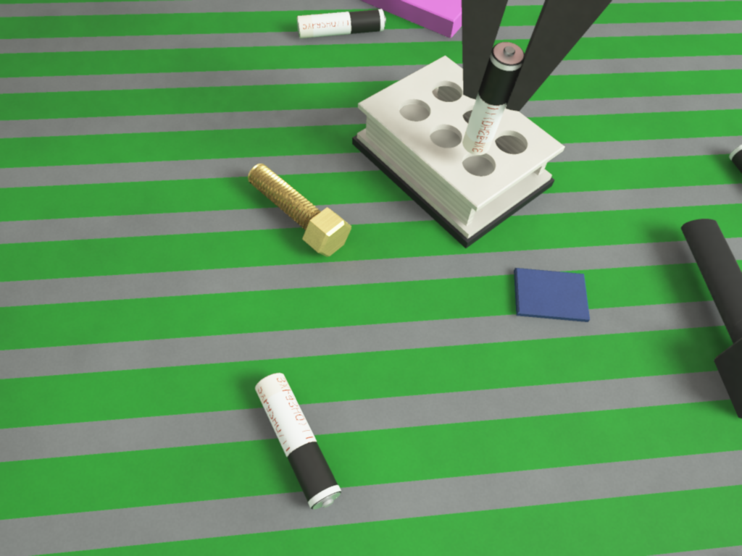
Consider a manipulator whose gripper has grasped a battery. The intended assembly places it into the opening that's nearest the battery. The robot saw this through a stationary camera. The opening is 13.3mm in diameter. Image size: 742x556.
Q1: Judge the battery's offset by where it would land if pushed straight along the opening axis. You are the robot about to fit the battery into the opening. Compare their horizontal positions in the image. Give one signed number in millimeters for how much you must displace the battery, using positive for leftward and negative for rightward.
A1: -3.1 mm
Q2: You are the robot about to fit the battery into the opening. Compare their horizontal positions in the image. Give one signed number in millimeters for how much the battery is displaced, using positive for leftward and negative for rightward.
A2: +3.1 mm
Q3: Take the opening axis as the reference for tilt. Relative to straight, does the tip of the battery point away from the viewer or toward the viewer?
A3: away
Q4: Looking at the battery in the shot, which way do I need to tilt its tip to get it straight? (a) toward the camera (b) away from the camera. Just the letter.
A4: a
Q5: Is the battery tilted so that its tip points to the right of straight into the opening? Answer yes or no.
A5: no
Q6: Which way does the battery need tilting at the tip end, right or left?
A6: Right
